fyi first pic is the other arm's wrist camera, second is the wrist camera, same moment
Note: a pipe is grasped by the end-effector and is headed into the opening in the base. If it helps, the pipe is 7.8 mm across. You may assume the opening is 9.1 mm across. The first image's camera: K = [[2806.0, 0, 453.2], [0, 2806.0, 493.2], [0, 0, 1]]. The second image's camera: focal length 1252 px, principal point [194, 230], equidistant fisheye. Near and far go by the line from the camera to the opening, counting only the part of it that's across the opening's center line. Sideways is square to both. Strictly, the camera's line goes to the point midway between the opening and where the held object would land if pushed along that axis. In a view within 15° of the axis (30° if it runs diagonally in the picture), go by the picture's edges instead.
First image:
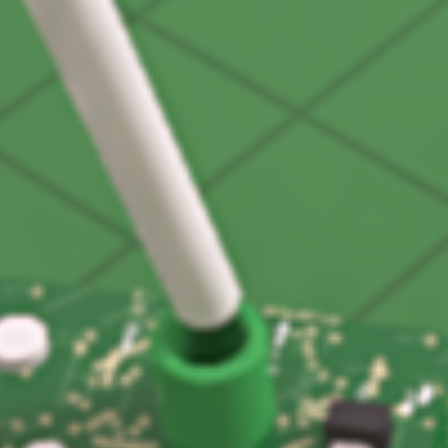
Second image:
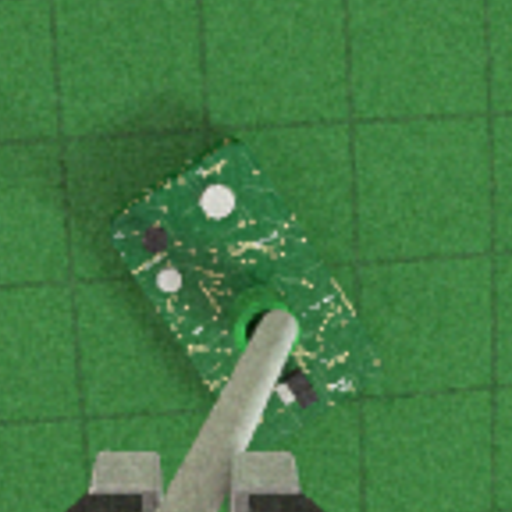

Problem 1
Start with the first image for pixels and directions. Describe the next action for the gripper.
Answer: Tilt the pipe's back end 10° right and 10° to the far side, pivoting on its tip. Shift the pipe 0.06 cm left and 0.28 cm to the near side. Then push it straight in.
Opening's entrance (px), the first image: [207, 336]
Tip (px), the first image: [206, 299]
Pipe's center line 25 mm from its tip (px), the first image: [152, 181]
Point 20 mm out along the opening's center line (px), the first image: [190, 216]
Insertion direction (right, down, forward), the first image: [0.03, 0.64, 0.77]
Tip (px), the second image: [278, 328]
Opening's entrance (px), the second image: [266, 332]
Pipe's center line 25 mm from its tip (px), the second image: [260, 364]
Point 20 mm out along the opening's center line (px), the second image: [276, 358]
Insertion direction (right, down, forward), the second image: [-0.04, -0.17, 0.98]
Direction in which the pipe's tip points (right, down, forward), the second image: [0.20, -0.20, 0.96]
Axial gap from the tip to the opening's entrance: 0.34 cm
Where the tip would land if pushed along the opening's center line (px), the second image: [277, 324]
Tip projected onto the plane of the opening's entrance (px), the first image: [209, 319]
